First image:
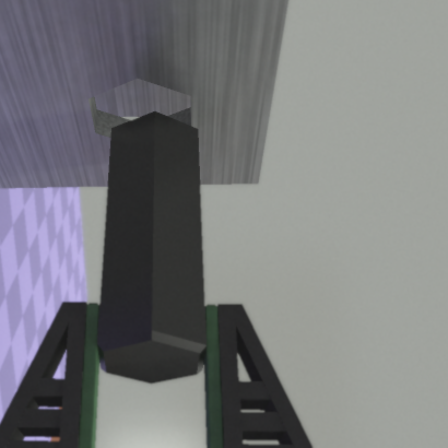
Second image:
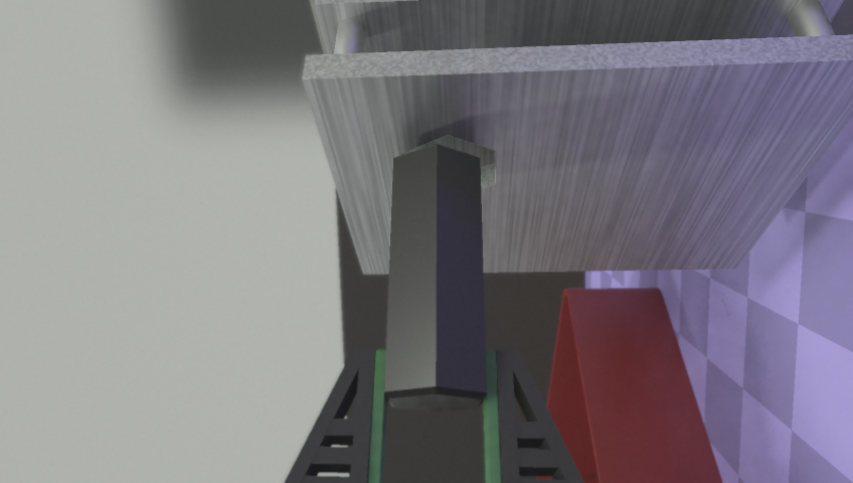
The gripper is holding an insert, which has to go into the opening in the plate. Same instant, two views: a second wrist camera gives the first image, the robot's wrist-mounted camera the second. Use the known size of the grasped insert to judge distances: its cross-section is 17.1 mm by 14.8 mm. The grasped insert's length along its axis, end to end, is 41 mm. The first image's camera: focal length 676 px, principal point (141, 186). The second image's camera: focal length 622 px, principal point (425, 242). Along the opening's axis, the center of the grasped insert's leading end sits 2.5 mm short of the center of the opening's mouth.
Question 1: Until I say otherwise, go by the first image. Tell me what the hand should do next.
Swing the insert's back end 7° further from the camera, pivoting on its leading end. Twist it 3° anticlockwise, as seen from its back end. Shift the insert 0.0024 m to the left and 0.0041 m nearer to the camera. Then guide it straight in.
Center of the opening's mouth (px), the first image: (141, 115)
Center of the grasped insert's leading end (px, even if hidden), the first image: (154, 141)
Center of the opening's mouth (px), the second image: (449, 169)
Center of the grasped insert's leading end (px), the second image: (436, 166)
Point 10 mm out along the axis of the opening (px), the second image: (449, 214)
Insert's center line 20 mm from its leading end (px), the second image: (436, 271)
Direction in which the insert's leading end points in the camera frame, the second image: [0.01, -0.91, 0.41]
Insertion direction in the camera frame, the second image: [0.02, -0.86, 0.52]
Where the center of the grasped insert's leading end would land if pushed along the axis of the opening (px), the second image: (436, 155)
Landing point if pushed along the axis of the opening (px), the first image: (154, 129)

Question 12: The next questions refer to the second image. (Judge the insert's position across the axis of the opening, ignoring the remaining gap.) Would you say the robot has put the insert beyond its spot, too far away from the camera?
No

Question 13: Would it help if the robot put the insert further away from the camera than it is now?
Yes
